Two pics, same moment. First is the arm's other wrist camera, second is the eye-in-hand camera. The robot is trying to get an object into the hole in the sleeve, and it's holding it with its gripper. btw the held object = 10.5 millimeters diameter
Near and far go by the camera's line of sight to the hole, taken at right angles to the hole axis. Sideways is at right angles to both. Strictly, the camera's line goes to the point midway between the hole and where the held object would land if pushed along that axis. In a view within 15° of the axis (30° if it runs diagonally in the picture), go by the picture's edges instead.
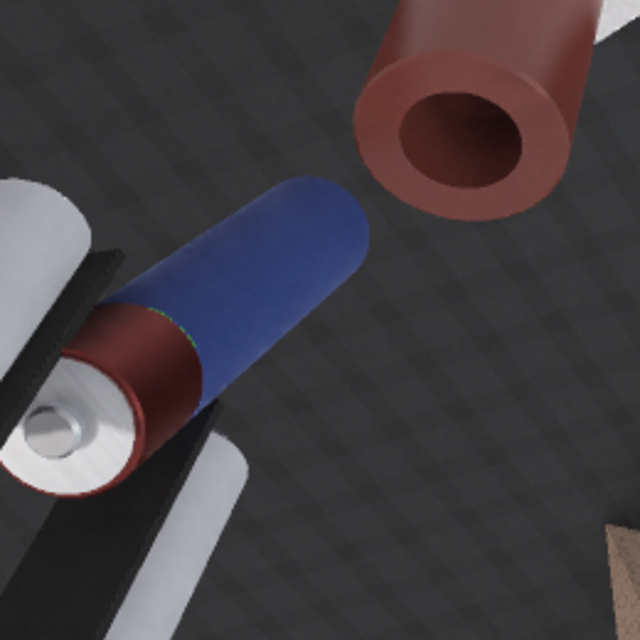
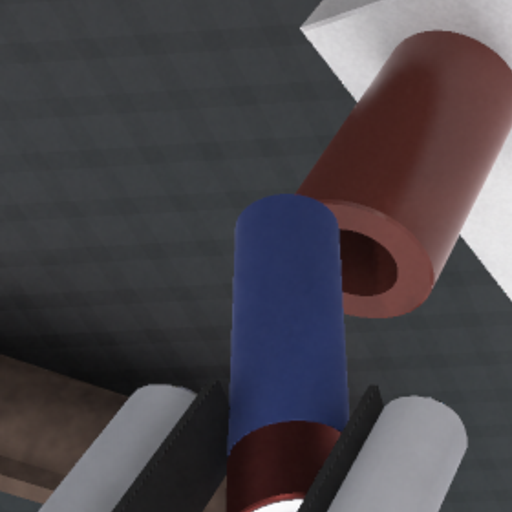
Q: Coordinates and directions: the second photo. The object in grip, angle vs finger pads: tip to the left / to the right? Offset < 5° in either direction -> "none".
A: Left
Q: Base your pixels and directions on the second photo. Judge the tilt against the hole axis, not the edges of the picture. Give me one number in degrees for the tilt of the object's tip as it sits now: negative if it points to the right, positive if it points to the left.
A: +19°
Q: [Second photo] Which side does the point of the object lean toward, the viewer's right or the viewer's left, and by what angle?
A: The viewer's left, 19°
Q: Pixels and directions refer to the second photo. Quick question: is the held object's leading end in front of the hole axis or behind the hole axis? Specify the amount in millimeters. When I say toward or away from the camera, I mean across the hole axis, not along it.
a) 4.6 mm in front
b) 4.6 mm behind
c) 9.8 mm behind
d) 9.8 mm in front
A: d
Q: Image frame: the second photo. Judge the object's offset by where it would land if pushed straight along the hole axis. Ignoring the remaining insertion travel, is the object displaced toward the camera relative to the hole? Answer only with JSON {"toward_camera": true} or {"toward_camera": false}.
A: {"toward_camera": true}
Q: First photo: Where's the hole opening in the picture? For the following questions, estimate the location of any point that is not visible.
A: [461, 141]
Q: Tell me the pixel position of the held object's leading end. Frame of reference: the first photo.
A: [313, 230]
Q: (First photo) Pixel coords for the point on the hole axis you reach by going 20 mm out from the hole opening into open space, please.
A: [416, 280]
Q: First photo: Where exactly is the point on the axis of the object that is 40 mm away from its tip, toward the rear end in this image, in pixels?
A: [91, 402]
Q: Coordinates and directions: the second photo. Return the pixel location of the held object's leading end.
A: [288, 227]
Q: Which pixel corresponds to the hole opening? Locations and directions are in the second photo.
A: [352, 263]
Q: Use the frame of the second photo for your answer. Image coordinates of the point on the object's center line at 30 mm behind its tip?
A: [290, 420]
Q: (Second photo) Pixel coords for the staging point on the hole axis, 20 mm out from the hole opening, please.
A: [285, 377]
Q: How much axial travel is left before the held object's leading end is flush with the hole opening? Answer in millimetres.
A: 8.5 mm
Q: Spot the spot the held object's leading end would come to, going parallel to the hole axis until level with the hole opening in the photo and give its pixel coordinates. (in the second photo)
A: [317, 183]
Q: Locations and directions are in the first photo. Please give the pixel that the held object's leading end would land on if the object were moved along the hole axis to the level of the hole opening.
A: [336, 174]
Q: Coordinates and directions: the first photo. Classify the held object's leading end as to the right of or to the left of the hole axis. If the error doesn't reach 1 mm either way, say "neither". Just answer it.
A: Left
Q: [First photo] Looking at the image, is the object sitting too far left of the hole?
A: Yes
